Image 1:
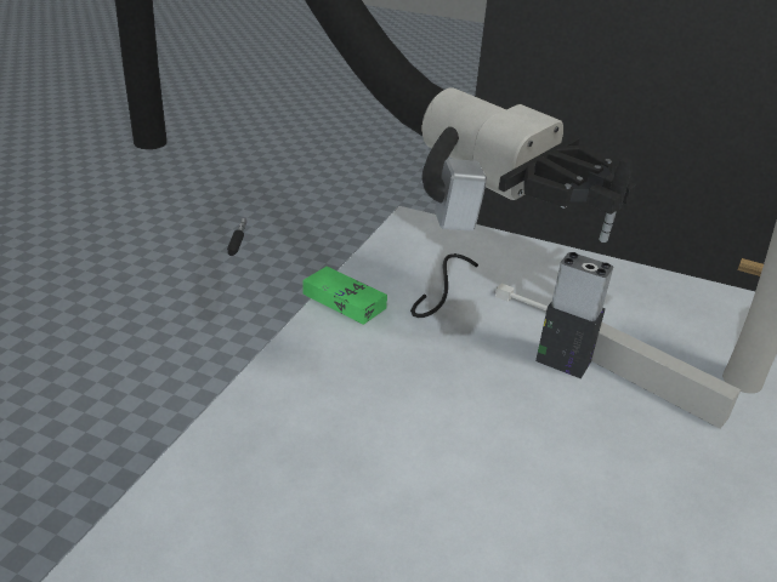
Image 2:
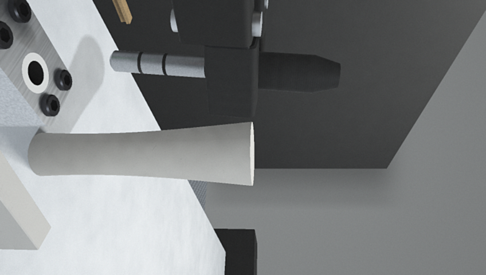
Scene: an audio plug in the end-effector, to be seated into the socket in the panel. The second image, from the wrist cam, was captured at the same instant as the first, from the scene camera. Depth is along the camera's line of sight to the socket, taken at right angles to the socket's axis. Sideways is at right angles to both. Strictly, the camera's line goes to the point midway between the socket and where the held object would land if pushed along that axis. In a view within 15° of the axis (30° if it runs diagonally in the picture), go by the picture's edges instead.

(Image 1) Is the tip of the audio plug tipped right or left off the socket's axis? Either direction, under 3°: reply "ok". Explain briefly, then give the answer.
Tip at (603, 240)
50 mm back along its center line: (620, 182)
If it were straight, that would be at (618, 178)
The difference has a component of 2.1 px right
At about 1.49 px/mm, that's 2.1 / 1.49 = 1.4 mm
Its tail end leans asin(1.4 / 50) = 2° that way, so its tip points left
So: ok

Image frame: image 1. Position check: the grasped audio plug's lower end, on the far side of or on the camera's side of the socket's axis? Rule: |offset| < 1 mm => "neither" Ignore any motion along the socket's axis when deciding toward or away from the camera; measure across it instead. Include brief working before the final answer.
Image 1: tip at (603, 240), socket at (589, 266)
Image 2: tip at (113, 60), socket at (35, 73)
Let g be the gap along the axis, d the offset away from image 1's camera, and s the offset to the right in image 1
s ≈ 4.6 mm
In image 1 it looks 20.8 mm out along the axis: 0.87 g + 0.49 d = 20.8
In image 2 it looks -3.1 mm across the axis (down is positive): -0.78 d + 0.63 s = -3.1
Solving: g = 19.6 mm, d = 7.7 mm
So: Far side

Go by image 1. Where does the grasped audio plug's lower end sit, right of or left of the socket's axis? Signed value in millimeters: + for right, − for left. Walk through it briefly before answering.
Tip at (603, 240), socket at (589, 266)
Gap along the axis ≈ 19.6 mm
Pushed straight in, it lands at (597, 263)
Its miss has a component of 6.4 px right
Scale that way ≈ 1.38 px/mm
Offset = 6.4 / 1.38 = 4.6 mm
So: 4.6

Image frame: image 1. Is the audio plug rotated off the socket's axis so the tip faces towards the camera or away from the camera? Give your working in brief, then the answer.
Tip at (603, 240)
50 mm back along its center line: (620, 182)
If it were straight, that would be at (618, 178)
The difference has a component of 2.6 px towards the camera
At about 0.56 px/mm, that's 2.6 / 0.56 = 4.6 mm
Its tail end leans asin(4.6 / 50) = 5° that way, so its tip points away from the camera
So: Away
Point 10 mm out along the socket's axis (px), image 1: (592, 255)
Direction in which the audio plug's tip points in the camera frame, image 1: [-0.05, 0.77, 0.63]
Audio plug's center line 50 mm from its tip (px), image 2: (277, 71)
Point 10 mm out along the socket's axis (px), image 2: (68, 72)
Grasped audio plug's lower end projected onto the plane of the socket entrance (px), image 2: (52, 62)
